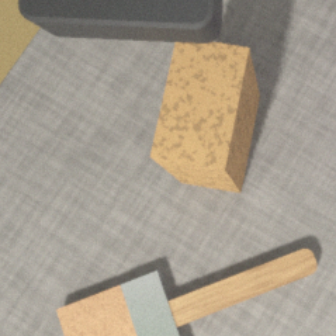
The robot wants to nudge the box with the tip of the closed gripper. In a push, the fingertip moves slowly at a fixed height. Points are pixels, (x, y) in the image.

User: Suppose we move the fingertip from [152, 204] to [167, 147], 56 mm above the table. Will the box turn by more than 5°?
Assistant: Yes
